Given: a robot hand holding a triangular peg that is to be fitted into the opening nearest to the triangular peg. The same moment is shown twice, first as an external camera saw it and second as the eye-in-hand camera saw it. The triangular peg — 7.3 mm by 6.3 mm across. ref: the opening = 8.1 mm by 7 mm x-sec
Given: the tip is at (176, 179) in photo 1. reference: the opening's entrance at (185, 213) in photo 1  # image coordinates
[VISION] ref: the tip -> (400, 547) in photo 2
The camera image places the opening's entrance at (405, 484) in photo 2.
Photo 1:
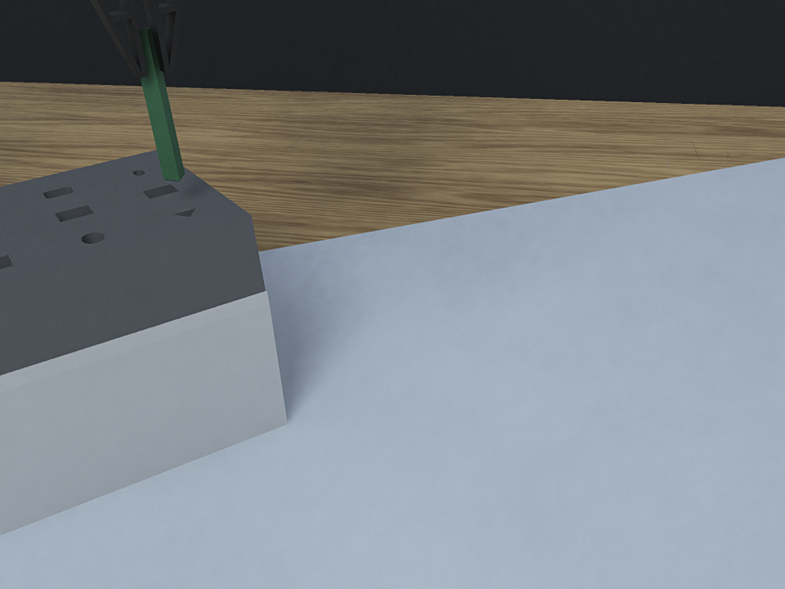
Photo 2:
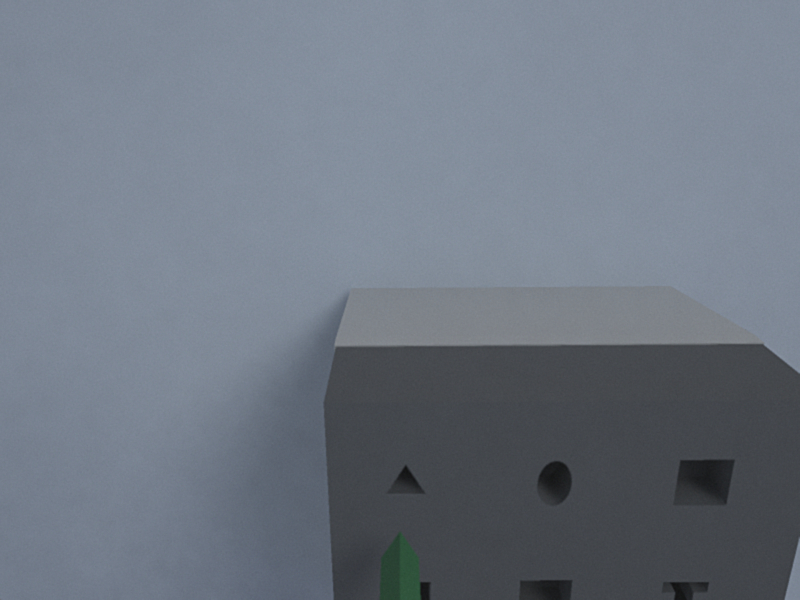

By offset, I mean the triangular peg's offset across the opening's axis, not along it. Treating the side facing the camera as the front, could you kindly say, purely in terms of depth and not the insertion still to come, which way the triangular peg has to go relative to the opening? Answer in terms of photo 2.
Toward the front
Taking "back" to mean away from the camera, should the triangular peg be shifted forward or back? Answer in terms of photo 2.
forward
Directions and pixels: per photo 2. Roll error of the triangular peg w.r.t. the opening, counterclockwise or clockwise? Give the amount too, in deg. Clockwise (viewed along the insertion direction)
0 degrees
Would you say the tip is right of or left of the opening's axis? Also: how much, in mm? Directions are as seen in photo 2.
left, 1.2 mm
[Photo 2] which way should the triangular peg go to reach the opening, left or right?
right
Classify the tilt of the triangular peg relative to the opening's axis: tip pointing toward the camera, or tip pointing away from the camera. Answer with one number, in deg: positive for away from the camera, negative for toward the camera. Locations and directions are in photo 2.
0
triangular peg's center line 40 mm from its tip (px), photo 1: (148, 55)
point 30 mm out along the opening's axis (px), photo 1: (165, 122)
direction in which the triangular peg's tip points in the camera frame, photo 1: [0.11, 0.90, 0.43]
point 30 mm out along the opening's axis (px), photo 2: (407, 596)
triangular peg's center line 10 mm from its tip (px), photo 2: (400, 585)
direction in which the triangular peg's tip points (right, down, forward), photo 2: [0.00, -0.34, 0.94]
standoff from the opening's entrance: 9.5 mm
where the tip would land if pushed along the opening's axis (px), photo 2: (400, 515)
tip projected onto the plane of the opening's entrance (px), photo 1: (182, 206)
